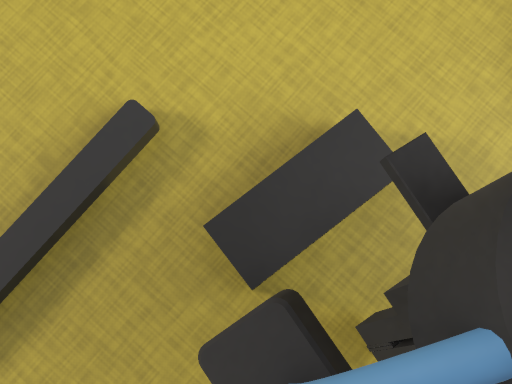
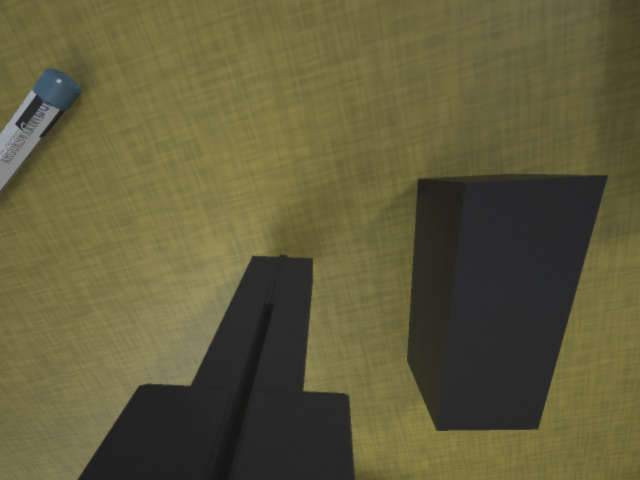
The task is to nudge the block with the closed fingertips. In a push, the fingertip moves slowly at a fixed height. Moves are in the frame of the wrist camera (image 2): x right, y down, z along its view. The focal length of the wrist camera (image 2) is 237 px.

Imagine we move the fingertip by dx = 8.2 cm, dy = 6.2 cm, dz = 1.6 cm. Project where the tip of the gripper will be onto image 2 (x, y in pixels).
(452, 387)

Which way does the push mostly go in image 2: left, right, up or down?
right

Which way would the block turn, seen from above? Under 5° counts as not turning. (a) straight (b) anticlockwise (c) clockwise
b

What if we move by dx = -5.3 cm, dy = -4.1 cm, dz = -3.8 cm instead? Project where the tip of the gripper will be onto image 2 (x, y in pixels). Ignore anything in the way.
(71, 131)

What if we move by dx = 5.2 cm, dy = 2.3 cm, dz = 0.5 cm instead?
(399, 316)

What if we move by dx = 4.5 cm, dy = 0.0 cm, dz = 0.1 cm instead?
(386, 266)

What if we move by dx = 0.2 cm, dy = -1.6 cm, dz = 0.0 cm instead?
(289, 230)

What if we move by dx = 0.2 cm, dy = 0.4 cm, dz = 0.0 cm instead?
(288, 276)
